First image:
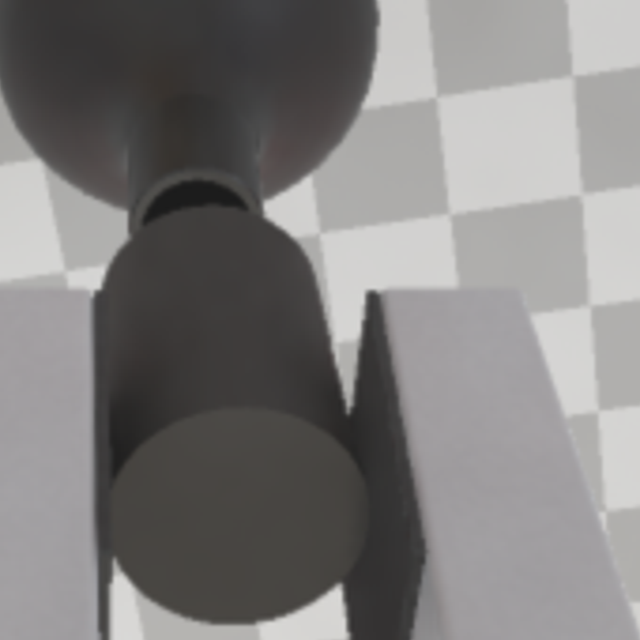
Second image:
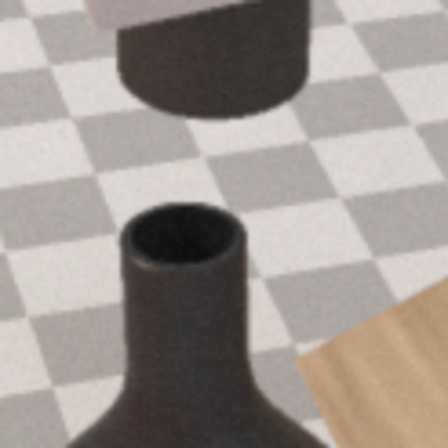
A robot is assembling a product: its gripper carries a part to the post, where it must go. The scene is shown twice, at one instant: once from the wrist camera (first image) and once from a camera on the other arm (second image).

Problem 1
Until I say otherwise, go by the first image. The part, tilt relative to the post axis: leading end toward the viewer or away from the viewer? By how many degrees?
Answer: Away, 1°

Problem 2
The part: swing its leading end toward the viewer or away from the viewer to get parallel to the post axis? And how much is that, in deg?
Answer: Toward, 1°

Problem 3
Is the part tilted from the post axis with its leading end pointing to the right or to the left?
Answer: Left

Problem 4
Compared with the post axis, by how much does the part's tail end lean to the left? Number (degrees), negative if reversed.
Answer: -2

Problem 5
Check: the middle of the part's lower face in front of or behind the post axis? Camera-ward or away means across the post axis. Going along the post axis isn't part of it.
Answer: In front
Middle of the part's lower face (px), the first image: (208, 302)
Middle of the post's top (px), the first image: (197, 229)
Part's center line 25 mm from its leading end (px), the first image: (233, 490)
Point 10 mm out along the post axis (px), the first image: (201, 289)
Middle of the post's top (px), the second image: (183, 235)
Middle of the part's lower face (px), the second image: (213, 70)
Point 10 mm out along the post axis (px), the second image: (179, 142)
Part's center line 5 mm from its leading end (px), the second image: (213, 21)
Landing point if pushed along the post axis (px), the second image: (218, 234)
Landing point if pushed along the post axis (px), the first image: (200, 196)
